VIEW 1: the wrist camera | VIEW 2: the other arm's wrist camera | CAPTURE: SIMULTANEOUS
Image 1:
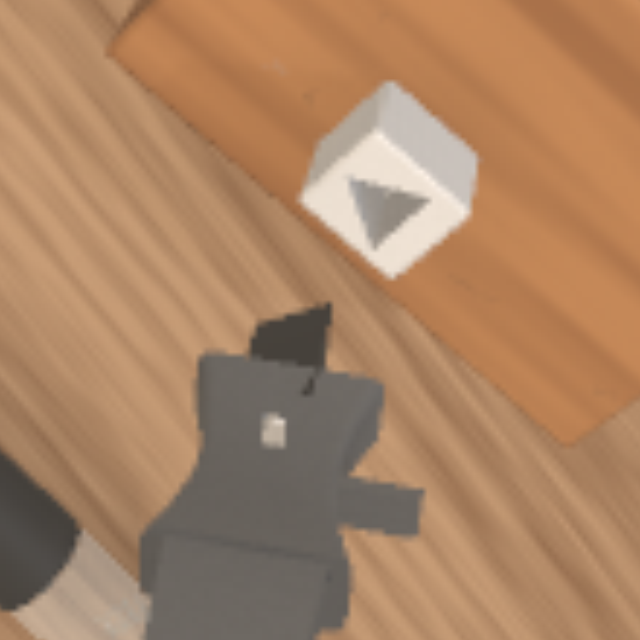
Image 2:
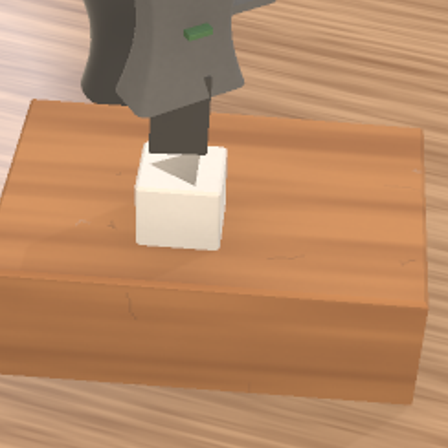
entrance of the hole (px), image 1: [383, 208]
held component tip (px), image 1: [304, 331]
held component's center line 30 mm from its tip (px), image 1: [241, 588]
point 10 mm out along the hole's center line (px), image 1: [367, 270]
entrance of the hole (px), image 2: [181, 166]
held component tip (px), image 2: [177, 144]
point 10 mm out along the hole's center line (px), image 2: [182, 106]
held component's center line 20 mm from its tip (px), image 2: [184, 10]
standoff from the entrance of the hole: 10.4 mm
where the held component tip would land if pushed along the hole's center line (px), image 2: [177, 206]
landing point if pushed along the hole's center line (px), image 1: [324, 264]
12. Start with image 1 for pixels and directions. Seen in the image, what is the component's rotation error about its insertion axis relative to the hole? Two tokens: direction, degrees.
anticlockwise 36
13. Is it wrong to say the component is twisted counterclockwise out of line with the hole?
No
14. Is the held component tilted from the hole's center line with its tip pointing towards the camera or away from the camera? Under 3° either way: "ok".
ok
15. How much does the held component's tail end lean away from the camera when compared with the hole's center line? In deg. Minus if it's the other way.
2
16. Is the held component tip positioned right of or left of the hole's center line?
left
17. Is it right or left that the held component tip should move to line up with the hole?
right
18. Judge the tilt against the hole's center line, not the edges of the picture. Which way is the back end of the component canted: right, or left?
It's canted right.
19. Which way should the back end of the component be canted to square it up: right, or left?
It should be canted left.
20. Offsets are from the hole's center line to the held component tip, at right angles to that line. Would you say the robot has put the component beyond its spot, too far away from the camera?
Yes
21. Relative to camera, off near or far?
Far
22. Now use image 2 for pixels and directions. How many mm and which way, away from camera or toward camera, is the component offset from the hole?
7.9 mm toward the camera.
